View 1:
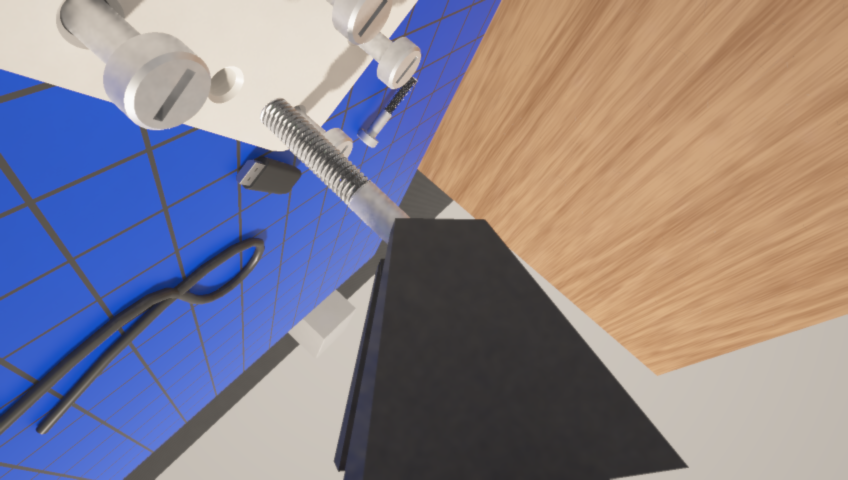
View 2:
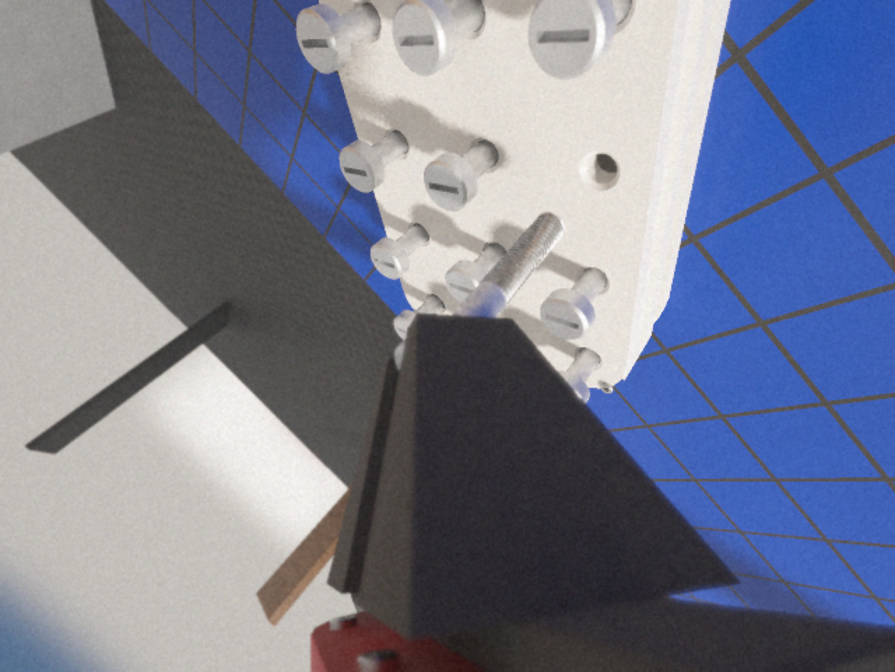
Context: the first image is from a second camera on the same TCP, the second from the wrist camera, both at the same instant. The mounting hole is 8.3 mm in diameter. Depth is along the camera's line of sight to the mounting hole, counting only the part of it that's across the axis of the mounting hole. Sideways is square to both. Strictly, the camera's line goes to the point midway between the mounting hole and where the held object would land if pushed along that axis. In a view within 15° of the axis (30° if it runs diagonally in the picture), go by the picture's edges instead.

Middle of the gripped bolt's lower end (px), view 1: (273, 110)
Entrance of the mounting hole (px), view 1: (225, 85)
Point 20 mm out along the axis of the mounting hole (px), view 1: (281, 135)
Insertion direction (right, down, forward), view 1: [-0.74, -0.66, 0.11]
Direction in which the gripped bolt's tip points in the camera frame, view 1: [-0.72, -0.68, 0.12]
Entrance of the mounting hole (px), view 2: (599, 171)
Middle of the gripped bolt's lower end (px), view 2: (551, 225)
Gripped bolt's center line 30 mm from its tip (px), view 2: (490, 297)
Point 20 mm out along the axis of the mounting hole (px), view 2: (563, 209)
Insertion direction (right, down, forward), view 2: [0.60, -0.63, 0.50]
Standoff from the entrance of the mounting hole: 18.2 mm
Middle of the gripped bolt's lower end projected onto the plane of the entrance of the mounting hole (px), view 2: (583, 191)
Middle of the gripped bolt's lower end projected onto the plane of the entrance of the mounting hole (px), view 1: (219, 62)
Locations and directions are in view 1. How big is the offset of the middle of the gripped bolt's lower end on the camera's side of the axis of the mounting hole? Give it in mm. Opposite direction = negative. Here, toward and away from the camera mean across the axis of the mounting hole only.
6.9
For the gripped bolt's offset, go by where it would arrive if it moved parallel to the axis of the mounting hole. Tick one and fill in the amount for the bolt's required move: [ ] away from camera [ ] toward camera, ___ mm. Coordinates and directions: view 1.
Away from camera, 6.9 mm
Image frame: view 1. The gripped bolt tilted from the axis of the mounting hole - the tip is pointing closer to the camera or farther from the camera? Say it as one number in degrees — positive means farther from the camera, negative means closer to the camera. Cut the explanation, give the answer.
0.9
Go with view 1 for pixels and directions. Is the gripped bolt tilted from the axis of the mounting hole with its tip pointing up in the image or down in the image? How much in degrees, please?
Up, 2.0 deg
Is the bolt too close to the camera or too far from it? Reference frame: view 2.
Too far
